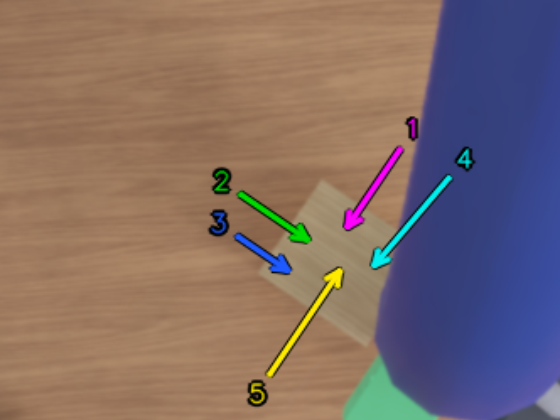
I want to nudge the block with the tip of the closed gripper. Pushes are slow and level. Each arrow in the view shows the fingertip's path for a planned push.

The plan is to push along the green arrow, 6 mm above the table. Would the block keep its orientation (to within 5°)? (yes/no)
yes
